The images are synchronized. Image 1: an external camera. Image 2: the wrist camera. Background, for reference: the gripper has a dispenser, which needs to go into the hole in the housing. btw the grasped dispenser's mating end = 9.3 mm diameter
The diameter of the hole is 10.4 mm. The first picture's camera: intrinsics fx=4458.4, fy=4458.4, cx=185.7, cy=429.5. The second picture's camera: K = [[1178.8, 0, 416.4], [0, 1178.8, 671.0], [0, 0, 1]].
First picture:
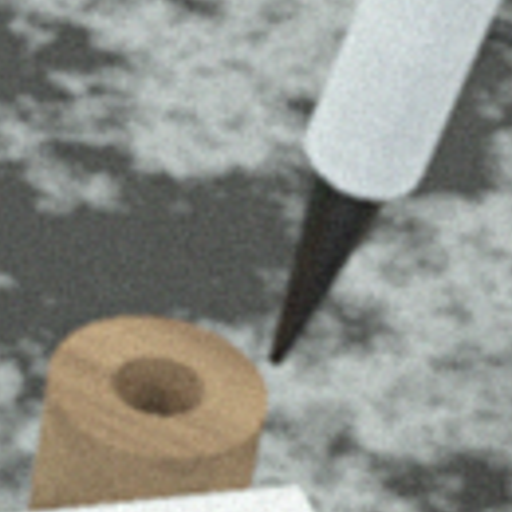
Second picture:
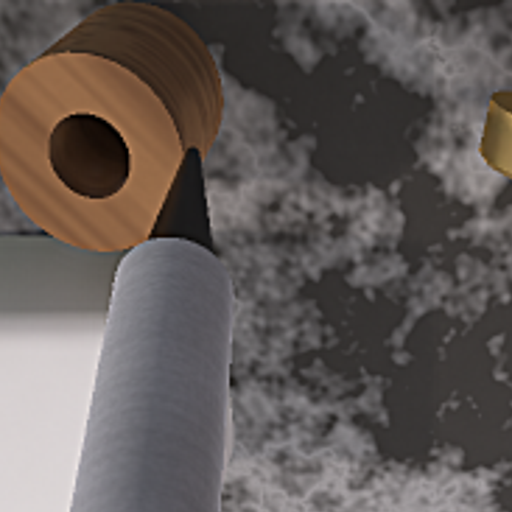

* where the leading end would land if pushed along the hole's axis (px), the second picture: (194, 150)
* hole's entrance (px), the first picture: (158, 386)
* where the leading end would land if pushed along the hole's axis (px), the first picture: (273, 370)
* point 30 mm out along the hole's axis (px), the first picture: (197, 163)
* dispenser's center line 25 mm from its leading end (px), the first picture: (342, 203)

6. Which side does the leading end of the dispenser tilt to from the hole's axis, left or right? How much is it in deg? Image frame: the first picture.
9° left
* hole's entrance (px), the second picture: (89, 156)
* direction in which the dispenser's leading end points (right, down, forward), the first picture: [-0.27, 0.65, 0.71]
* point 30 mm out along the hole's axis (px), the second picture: (23, 236)
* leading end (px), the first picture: (275, 360)
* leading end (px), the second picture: (192, 153)

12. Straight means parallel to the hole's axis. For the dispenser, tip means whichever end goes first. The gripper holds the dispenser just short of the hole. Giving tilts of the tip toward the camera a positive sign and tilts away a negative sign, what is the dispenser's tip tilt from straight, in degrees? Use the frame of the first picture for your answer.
-7°

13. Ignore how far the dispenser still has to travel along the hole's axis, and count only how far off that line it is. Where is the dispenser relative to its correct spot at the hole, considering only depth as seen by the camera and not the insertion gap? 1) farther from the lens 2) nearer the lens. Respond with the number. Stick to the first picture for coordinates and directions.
1

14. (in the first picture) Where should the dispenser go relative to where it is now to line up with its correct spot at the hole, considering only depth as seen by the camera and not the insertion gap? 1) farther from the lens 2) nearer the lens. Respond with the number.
2
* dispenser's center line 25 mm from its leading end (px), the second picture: (179, 256)
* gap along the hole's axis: 0.001 m

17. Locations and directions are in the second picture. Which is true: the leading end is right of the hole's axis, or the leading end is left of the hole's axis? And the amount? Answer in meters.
0.014 m right

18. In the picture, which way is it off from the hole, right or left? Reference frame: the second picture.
right
